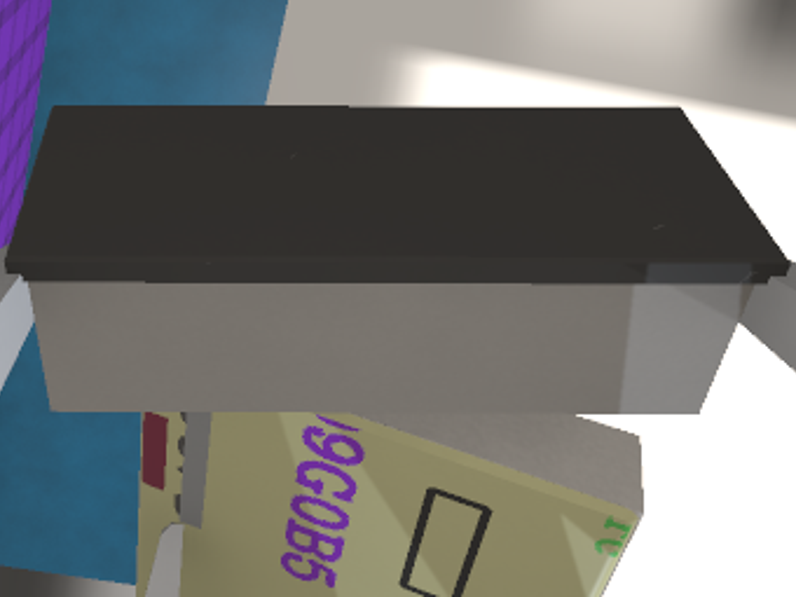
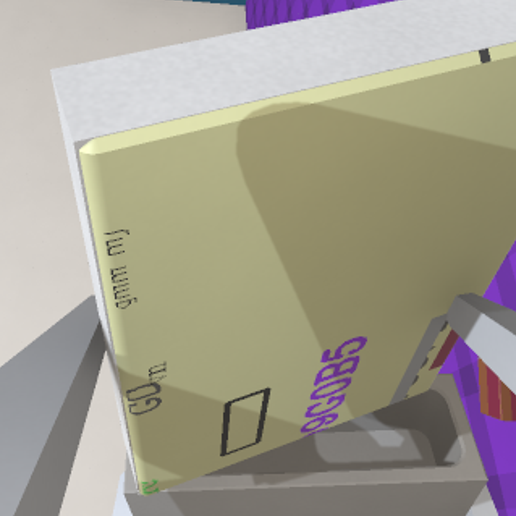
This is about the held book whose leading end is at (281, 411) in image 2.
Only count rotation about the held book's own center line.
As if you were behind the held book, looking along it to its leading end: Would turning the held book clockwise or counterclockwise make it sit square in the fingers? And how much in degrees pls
clockwise, 19.0°

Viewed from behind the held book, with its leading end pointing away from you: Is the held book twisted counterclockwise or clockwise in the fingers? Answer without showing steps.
counterclockwise

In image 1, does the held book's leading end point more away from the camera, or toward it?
toward
